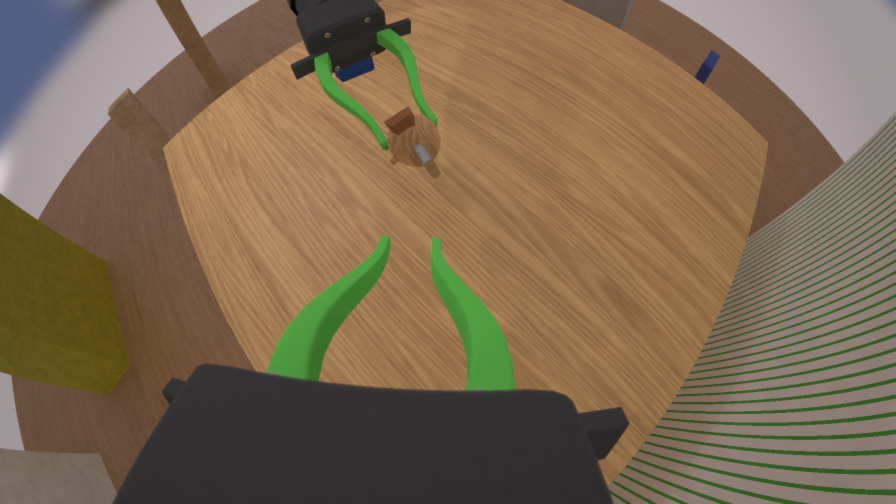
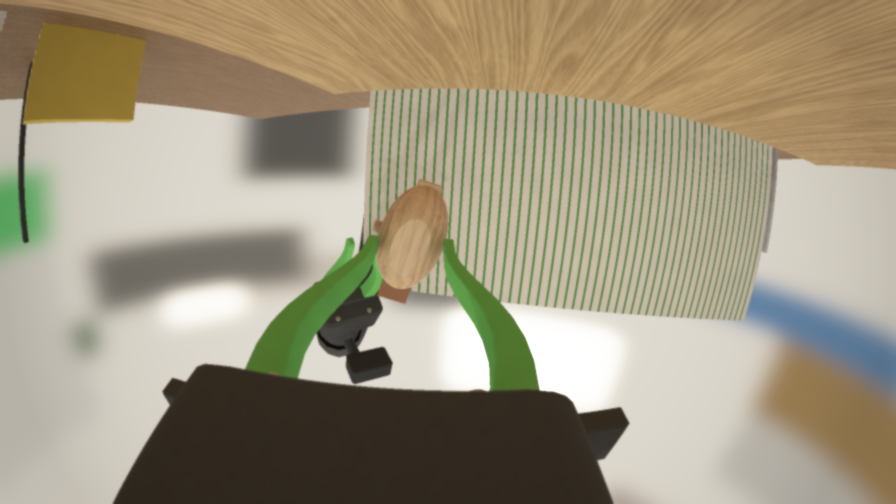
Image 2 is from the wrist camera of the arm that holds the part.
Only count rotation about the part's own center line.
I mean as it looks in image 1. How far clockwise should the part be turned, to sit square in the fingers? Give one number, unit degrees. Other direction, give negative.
+16
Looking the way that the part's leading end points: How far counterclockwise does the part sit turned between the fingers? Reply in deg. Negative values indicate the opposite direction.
-16
